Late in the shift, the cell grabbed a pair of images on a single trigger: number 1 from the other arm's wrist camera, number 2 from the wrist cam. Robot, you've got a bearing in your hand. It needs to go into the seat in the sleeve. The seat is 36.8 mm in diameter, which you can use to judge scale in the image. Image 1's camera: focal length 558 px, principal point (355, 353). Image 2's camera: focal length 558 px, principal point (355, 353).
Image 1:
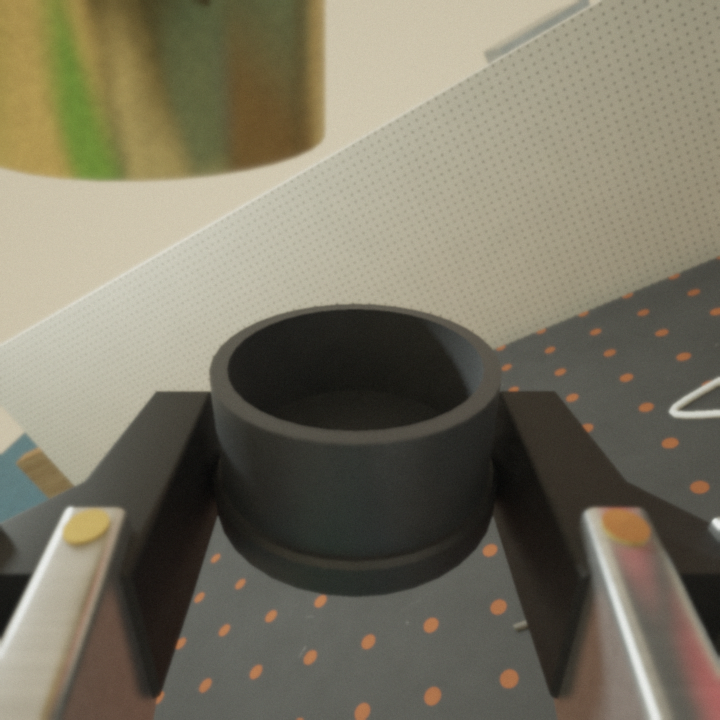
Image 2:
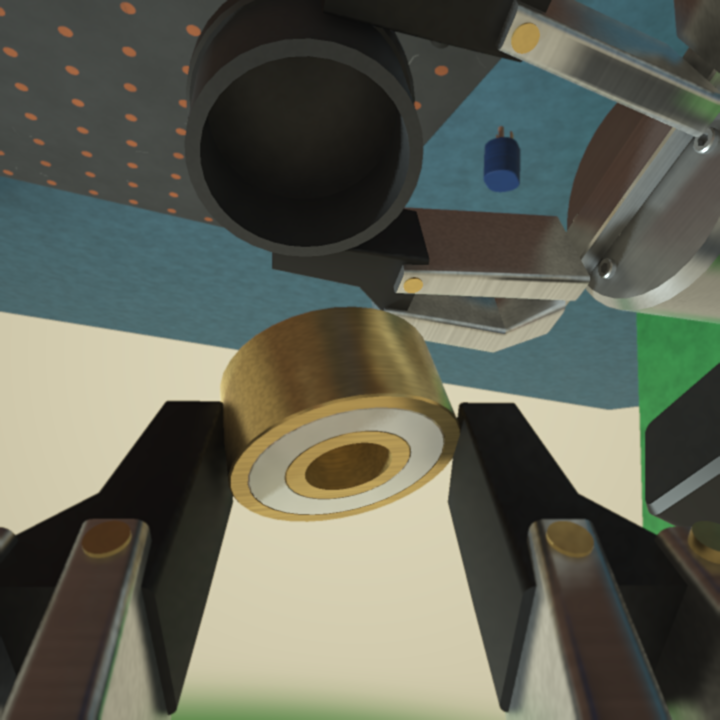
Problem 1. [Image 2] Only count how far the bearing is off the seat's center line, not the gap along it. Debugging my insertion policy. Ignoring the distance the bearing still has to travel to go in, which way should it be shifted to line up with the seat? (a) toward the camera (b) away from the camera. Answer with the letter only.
a
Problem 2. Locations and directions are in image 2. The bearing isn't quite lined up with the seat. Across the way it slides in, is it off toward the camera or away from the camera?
away
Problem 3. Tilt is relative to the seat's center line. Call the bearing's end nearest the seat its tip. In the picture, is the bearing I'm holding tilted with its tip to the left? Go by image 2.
Yes
